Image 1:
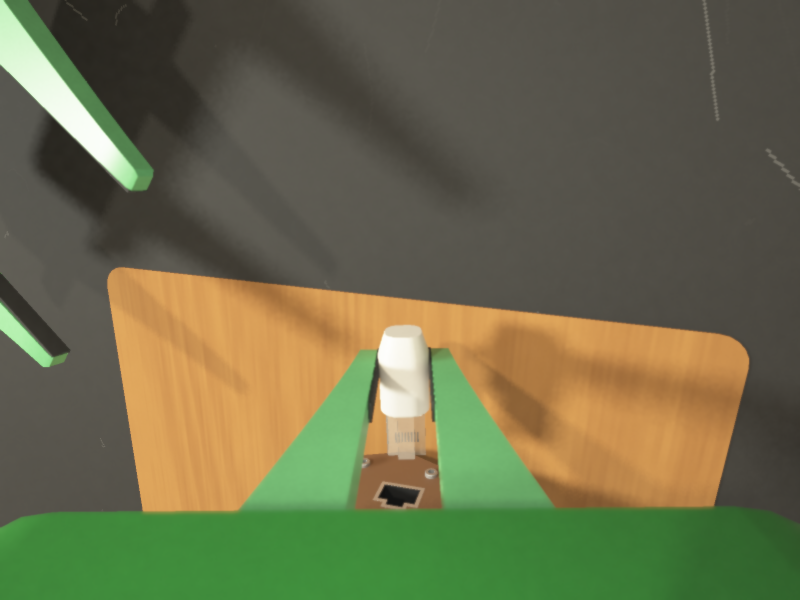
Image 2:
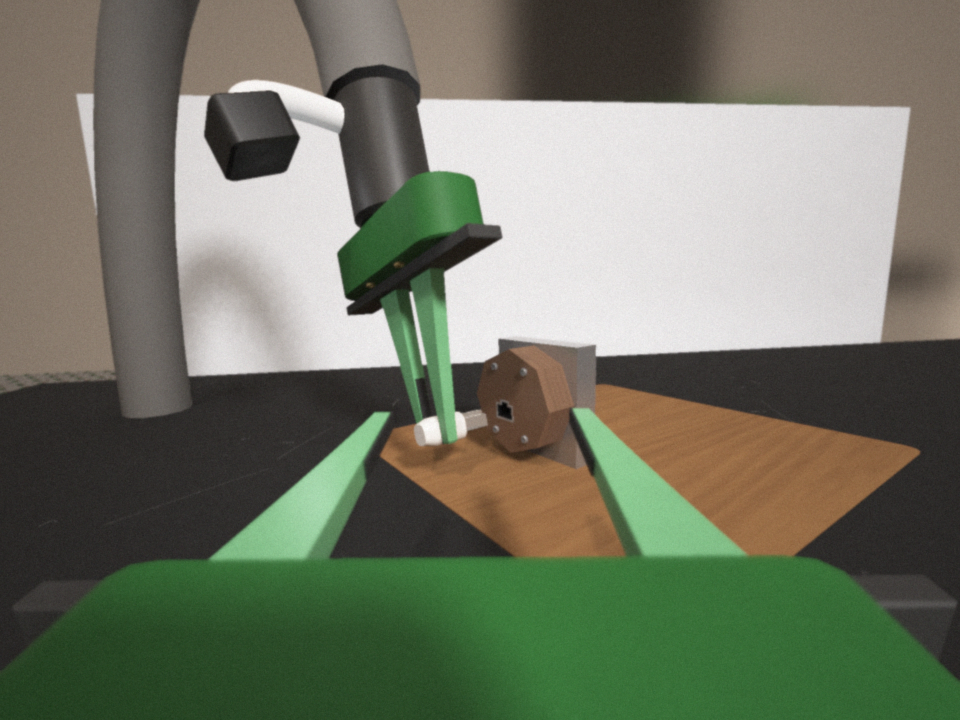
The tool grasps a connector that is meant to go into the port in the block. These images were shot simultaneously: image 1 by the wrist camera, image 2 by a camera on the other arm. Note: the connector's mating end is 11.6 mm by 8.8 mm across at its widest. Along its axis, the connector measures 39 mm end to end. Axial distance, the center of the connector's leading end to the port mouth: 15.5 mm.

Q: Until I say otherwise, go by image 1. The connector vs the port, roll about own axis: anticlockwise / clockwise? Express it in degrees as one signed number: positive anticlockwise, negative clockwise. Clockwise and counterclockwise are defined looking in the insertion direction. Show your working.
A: Across its leading end, its midline runs from (388, 449) to (425, 449)
Matched to the port, that would run from (389, 446) to (425, 452)
So it's rolled about 15° anticlockwise
=> 15
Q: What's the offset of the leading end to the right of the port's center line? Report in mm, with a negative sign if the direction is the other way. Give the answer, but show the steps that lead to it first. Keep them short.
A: Leading end at (406, 449), port at (399, 494)
Gap along the axis ≈ 15.5 mm
Pushed straight in, it lands at (408, 491)
Its miss has a component of 9.2 px to the right
Scale that way ≈ 3.13 px/mm
Offset = 9.2 / 3.13 = 2.9 mm
=> 2.9
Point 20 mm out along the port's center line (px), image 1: (397, 438)
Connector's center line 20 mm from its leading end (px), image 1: (404, 391)
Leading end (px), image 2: (480, 419)
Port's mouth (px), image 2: (504, 411)
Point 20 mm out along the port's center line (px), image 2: (476, 418)
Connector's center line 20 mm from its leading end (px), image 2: (450, 427)
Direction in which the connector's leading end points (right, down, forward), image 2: [0.79, -0.13, 0.60]
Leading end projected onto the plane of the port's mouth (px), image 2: (501, 414)
